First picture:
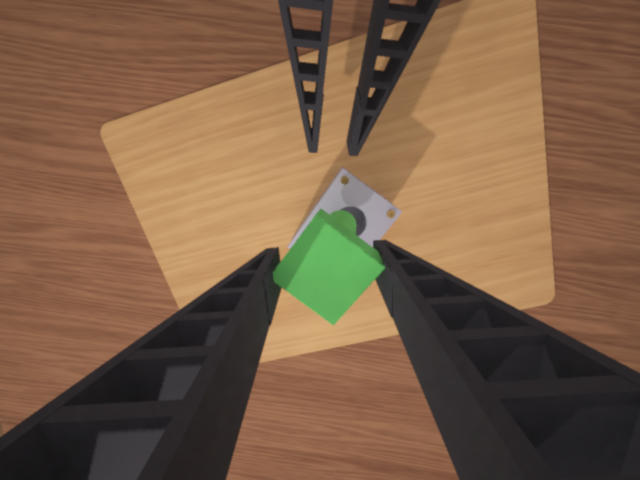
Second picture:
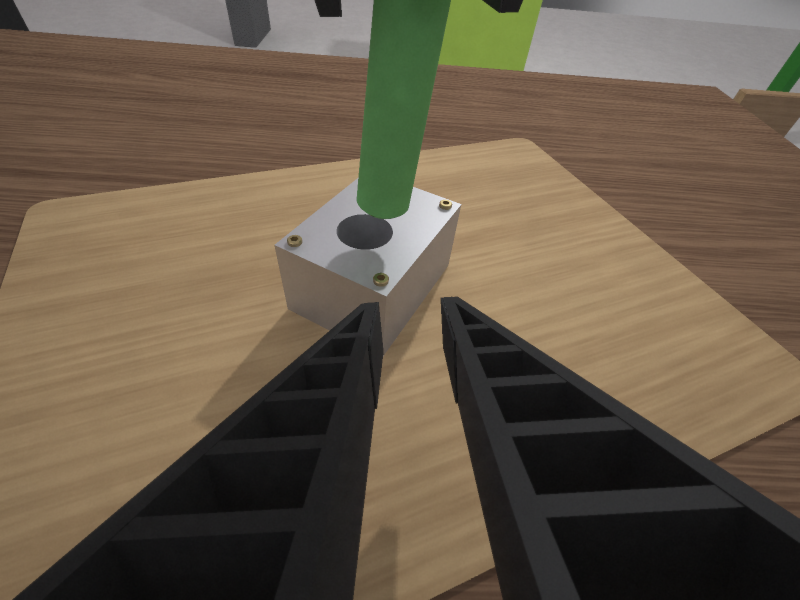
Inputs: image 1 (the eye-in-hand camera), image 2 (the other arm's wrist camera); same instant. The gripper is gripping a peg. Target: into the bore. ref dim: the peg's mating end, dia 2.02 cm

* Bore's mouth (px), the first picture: (350, 222)
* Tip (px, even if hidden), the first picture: (340, 224)
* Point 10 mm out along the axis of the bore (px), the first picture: (350, 226)
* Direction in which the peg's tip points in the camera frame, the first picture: [0.14, -0.27, 0.95]
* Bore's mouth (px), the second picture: (364, 231)
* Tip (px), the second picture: (382, 206)
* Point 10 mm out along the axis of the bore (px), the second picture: (364, 210)
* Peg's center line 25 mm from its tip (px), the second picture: (391, 144)
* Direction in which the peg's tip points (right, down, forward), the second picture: [-0.15, 0.66, 0.74]
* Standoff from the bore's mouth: 13 mm
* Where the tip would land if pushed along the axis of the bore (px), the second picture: (381, 232)
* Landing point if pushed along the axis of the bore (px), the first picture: (340, 220)
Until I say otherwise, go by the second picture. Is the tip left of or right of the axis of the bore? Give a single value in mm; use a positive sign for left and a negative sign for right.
-7
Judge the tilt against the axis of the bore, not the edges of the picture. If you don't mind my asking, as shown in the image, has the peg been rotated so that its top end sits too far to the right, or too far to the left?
Its top end sits 5° too far to the right.
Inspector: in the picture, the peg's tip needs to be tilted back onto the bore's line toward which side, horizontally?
Right
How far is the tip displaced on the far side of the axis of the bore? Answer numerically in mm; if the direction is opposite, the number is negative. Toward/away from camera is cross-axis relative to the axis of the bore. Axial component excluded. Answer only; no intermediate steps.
-1
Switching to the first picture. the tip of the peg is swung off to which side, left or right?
right
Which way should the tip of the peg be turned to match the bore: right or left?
Left
